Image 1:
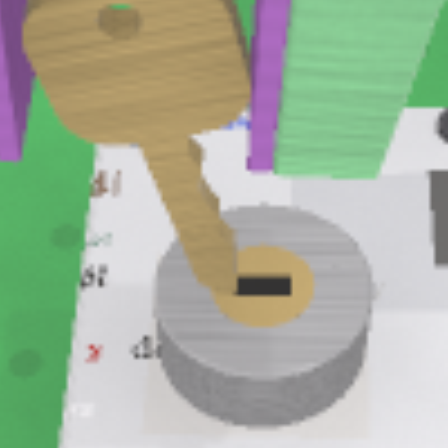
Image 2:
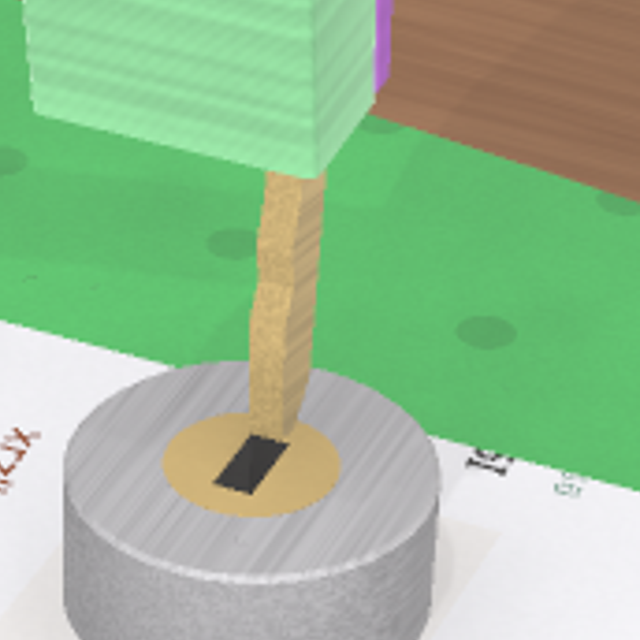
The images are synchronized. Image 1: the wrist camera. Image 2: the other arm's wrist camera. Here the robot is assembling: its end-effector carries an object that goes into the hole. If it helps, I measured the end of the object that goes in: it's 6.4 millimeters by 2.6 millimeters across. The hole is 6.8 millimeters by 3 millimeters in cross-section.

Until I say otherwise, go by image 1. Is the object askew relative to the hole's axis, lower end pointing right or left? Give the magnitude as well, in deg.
right, 12°

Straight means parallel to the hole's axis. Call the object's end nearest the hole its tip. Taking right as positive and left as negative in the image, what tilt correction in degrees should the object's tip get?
-12°

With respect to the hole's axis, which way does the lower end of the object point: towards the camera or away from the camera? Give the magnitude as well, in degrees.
away, 3°

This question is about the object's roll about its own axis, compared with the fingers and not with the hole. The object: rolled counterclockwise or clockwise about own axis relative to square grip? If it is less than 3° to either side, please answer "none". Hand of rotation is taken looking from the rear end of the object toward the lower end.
none

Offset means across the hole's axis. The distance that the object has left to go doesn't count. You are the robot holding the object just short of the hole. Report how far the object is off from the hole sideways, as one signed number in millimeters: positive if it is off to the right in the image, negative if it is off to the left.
-3.8 mm
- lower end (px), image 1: (230, 284)
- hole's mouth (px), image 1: (262, 285)
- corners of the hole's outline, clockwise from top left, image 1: (234, 275), (291, 275), (290, 295), (233, 295)
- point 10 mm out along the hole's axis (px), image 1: (263, 229)
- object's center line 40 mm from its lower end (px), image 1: (132, 34)
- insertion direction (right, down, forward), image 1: [0.08, 0.51, 0.86]
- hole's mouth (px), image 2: (251, 464)
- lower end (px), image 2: (271, 429)
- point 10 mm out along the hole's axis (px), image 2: (256, 344)
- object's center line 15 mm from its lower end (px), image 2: (286, 226)
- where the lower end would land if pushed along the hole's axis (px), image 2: (271, 434)
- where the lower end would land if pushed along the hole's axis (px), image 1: (230, 286)
